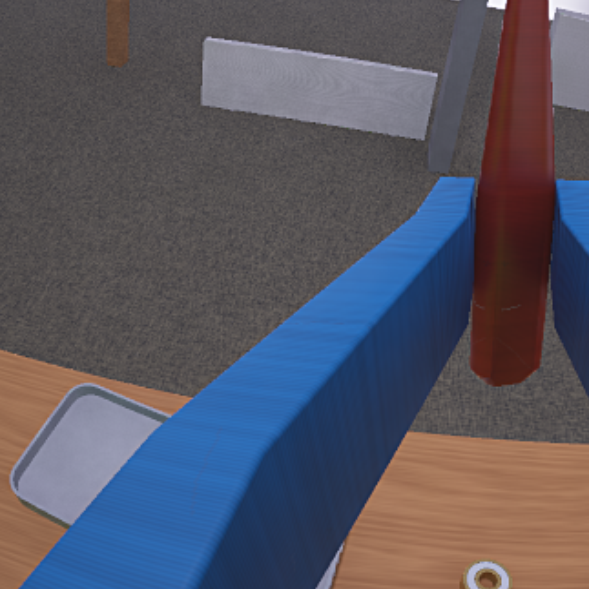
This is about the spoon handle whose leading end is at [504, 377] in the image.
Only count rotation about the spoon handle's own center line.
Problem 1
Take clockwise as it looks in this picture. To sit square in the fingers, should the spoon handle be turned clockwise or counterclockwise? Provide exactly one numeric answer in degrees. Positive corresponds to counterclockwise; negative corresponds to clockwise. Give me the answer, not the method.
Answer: -20

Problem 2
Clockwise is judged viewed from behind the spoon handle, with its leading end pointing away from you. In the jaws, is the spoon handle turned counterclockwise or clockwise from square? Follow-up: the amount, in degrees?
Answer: counterclockwise, 20°

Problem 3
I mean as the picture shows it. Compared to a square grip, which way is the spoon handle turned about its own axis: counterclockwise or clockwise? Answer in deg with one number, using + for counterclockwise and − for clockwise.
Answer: 20

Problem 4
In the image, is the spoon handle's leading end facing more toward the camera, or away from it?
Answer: away
